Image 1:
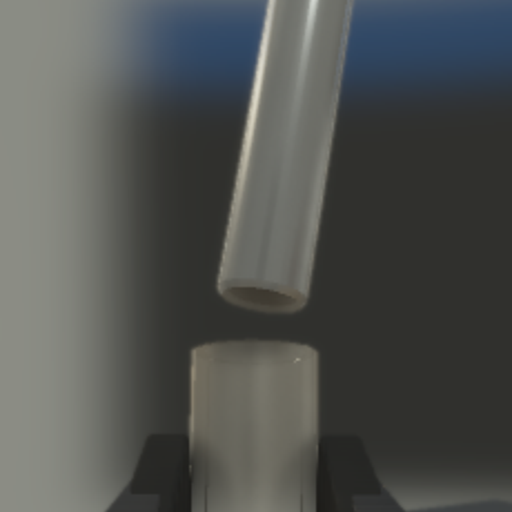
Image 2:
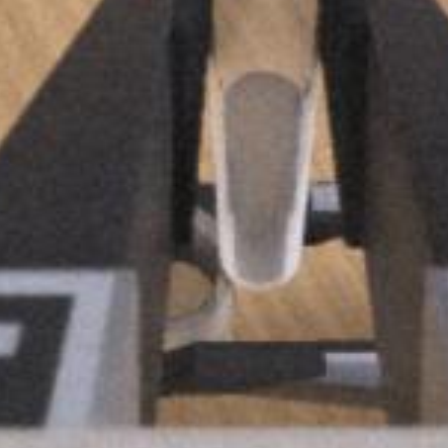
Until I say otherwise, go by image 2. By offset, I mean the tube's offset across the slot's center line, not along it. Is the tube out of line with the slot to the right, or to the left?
right
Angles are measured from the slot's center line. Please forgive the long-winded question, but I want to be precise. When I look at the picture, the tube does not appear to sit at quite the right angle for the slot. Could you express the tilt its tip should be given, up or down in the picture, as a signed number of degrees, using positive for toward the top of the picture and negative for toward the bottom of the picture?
+9°
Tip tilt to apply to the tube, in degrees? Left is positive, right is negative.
+2°
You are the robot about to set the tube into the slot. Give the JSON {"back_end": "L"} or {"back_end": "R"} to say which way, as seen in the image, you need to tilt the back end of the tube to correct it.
{"back_end": "R"}
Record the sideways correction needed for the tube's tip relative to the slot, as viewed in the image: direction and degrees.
Left, 2°
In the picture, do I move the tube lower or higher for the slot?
Move it lower in the picture.
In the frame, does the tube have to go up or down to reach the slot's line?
It has to go down in the frame.
